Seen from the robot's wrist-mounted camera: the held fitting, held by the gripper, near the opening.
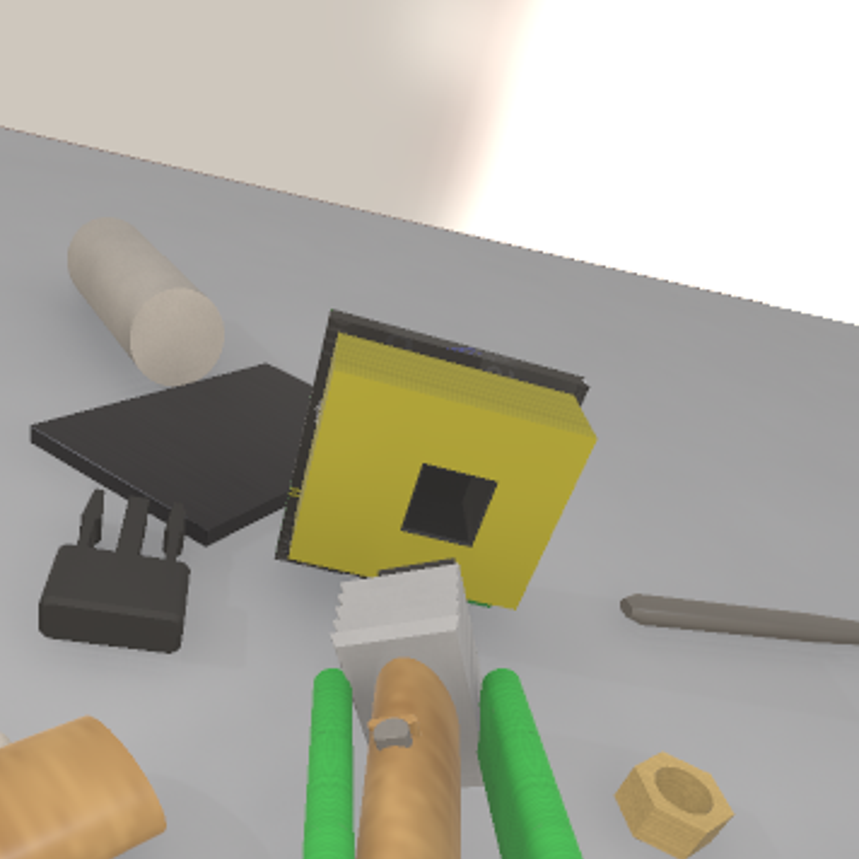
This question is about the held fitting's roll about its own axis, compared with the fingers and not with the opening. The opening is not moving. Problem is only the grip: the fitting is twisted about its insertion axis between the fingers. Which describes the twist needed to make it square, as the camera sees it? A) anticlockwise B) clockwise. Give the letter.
B
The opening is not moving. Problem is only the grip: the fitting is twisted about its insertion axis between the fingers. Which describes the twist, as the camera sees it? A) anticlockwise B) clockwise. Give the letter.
A
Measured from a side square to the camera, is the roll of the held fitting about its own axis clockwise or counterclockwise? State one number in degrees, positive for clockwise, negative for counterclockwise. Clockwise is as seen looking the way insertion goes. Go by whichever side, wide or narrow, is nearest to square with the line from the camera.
-14
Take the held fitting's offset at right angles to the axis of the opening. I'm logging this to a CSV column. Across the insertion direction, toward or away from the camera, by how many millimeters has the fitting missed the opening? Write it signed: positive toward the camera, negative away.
-4
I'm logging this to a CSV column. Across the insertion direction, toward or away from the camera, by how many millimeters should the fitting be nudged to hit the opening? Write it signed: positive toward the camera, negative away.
4
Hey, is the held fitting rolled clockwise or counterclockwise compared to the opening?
counterclockwise
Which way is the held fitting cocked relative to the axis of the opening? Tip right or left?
right
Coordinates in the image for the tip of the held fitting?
[423, 593]
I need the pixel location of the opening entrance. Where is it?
[448, 506]
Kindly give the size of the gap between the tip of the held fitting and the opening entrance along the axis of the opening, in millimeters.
22 mm
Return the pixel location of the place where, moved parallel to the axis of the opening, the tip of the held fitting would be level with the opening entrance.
[418, 528]
